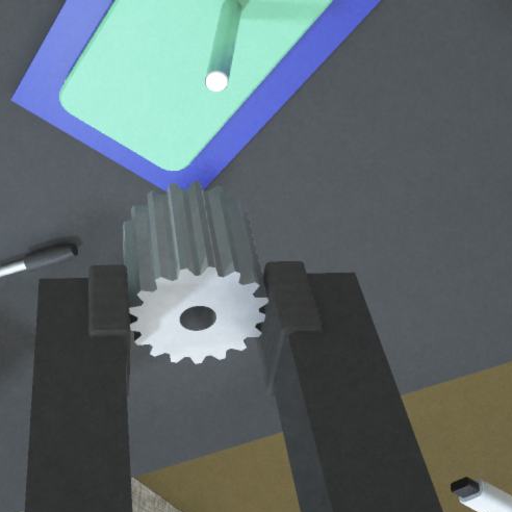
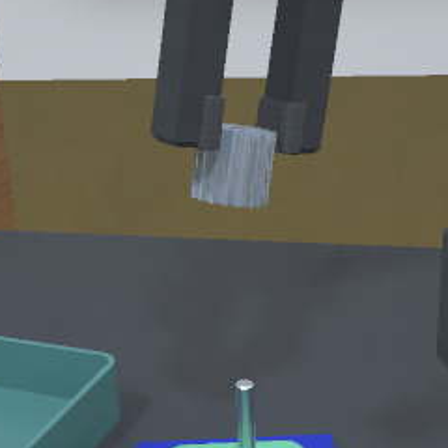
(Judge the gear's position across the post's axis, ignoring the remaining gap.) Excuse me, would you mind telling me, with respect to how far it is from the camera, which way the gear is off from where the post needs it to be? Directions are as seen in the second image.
Too far from the camera
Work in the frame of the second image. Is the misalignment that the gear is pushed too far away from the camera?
Yes
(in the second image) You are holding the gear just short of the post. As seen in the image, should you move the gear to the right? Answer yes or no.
Yes
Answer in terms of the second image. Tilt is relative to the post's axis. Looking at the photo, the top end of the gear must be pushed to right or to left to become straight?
left
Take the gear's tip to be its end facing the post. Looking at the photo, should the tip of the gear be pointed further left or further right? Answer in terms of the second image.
It should be pointed further right.
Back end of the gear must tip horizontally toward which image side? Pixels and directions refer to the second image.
Left
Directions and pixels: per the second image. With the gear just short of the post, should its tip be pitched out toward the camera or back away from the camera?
Back away from the camera
